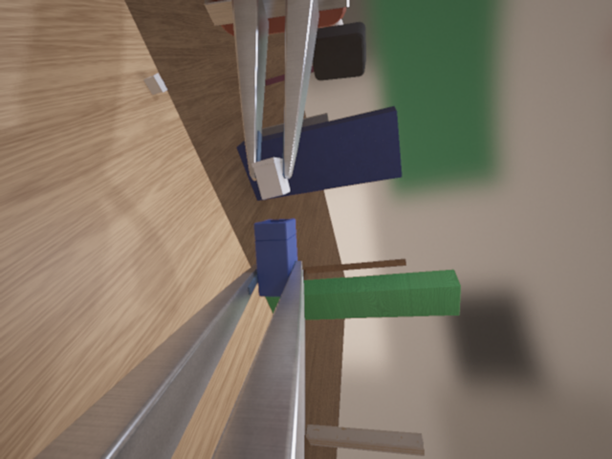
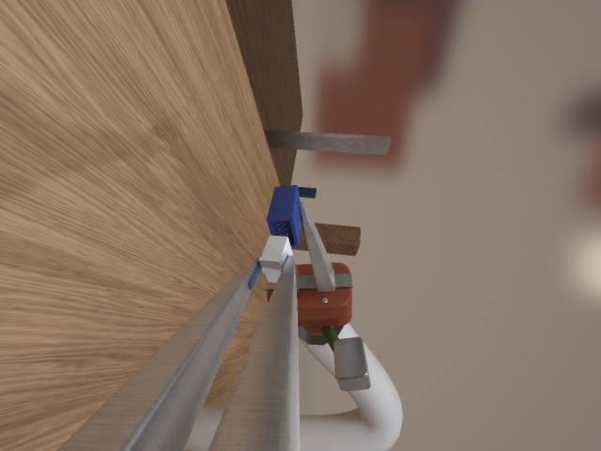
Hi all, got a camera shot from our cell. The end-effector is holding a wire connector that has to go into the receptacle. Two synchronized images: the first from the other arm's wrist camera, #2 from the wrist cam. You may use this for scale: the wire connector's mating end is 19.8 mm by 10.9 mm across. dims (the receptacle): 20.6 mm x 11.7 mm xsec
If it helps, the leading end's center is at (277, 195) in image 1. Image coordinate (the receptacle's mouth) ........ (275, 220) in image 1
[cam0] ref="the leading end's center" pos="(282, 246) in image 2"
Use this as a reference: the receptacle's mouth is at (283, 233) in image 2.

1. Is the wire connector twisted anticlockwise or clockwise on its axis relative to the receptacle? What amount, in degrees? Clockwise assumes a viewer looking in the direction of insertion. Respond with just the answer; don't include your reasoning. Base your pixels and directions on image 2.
0°
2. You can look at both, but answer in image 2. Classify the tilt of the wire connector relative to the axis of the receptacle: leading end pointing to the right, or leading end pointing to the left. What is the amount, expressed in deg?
right, 8°
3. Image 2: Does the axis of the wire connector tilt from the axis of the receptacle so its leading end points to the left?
no
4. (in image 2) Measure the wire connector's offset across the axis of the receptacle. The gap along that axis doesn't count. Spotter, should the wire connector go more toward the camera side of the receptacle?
No
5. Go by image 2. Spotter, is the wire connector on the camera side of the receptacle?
Yes
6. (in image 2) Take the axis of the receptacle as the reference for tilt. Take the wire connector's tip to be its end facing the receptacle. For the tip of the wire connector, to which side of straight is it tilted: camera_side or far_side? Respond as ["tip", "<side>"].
["tip", "camera_side"]
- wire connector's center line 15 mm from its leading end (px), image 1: (269, 167)
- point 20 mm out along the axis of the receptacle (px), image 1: (273, 182)
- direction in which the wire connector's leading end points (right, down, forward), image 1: [0.24, 0.95, 0.19]
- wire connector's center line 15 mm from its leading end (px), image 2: (275, 267)
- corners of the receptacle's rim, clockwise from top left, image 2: (271, 221), (289, 220), (294, 244), (277, 245)
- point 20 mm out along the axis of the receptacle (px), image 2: (279, 256)
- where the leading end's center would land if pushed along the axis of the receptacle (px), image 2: (284, 231)
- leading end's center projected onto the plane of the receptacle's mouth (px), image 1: (278, 220)
